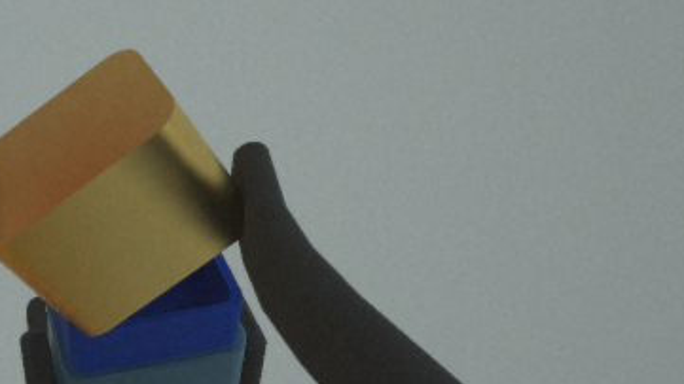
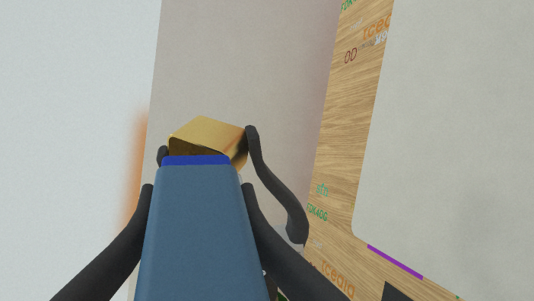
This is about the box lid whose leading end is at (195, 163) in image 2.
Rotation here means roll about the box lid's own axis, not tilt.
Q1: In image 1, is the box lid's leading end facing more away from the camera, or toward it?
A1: away
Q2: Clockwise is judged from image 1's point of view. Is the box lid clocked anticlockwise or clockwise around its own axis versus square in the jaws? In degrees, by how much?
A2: anticlockwise, 19.8°
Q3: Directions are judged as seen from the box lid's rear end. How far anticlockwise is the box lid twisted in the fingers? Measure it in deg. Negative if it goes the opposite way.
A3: +19.8
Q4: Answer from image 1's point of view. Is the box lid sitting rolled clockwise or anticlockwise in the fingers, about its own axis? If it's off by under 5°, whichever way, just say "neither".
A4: anticlockwise
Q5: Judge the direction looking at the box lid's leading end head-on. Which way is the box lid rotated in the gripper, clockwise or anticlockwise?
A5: clockwise
